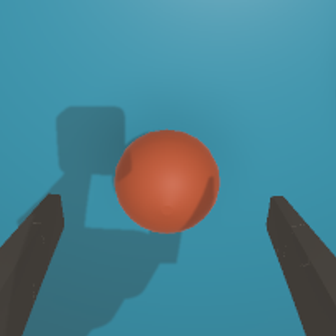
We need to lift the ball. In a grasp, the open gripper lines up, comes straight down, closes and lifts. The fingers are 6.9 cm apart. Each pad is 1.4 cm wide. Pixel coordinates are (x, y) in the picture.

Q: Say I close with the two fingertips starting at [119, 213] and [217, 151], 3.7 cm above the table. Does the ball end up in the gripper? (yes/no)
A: yes
